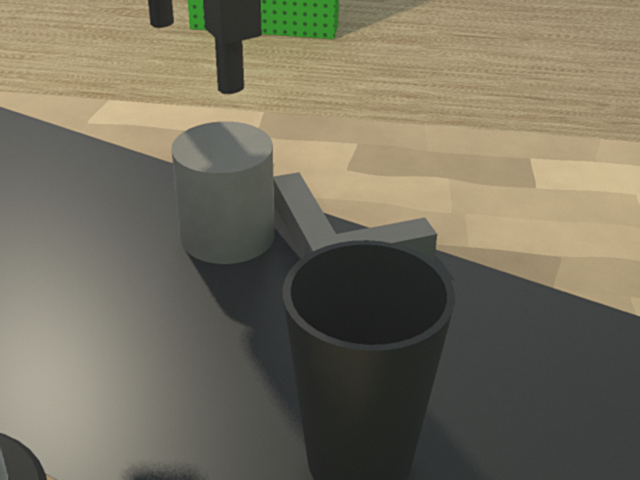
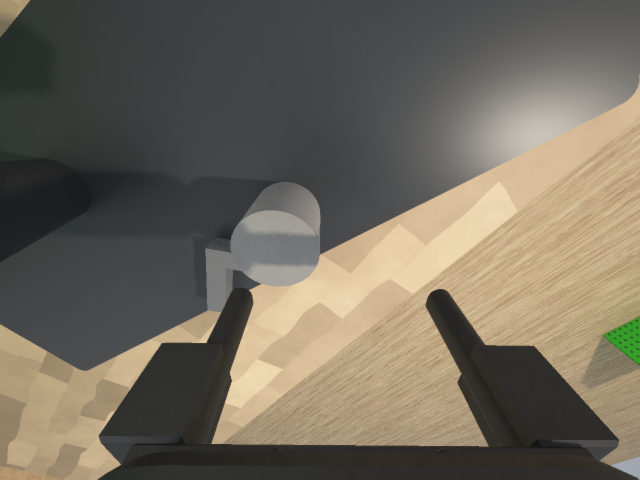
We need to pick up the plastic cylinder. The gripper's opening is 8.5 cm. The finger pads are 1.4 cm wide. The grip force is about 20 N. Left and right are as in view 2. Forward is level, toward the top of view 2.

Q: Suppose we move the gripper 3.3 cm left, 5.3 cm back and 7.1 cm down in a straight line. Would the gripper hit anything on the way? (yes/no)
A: no
